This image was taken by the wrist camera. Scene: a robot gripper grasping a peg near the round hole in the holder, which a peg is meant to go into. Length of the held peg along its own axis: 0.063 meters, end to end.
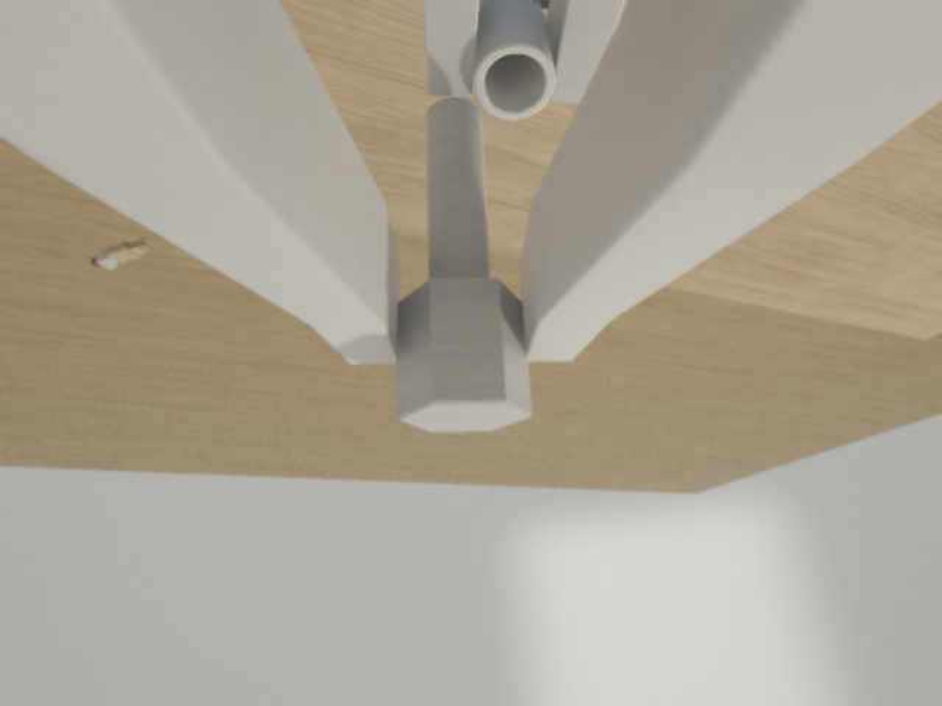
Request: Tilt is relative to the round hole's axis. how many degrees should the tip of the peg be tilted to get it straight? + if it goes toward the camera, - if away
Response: -18°

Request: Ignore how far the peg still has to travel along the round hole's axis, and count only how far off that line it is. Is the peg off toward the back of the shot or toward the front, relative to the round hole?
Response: Toward the back

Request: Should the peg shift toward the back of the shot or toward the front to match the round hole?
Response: Toward the front

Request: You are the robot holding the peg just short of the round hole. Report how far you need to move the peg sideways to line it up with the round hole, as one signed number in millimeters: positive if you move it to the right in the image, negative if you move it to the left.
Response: +12 mm
